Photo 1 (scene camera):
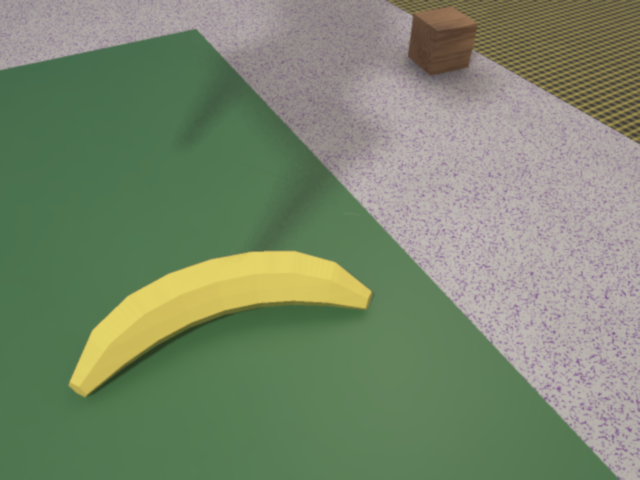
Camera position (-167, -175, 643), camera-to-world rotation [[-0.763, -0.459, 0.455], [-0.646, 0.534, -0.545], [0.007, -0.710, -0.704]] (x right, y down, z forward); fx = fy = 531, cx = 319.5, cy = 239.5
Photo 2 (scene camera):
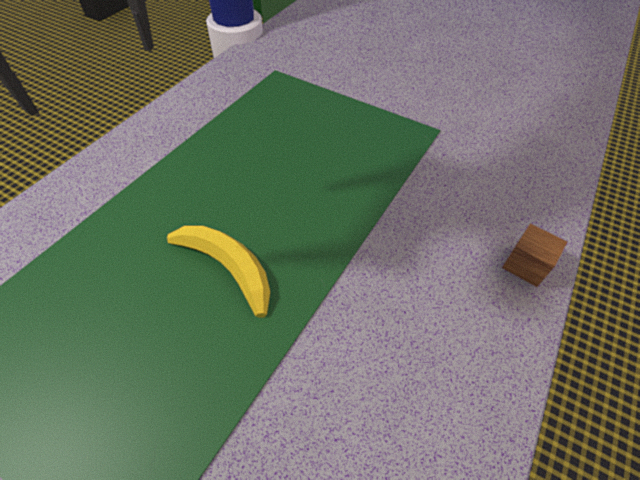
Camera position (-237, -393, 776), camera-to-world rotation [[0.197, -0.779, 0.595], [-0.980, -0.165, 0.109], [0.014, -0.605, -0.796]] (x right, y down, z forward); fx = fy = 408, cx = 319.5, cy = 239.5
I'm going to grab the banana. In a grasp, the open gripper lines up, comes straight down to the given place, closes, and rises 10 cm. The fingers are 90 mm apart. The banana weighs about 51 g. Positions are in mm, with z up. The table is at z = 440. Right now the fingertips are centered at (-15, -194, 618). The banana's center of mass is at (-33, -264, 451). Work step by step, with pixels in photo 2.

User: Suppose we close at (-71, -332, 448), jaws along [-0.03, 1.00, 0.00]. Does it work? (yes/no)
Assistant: Open fingertips: (236, 297) and (334, 313)
Their height above the table: 8 mm
Way in: clear.
The fingers overlap it by 10 mm from their tips.
They only catch its edge, so the first finger pushes it aside.
Answer: no
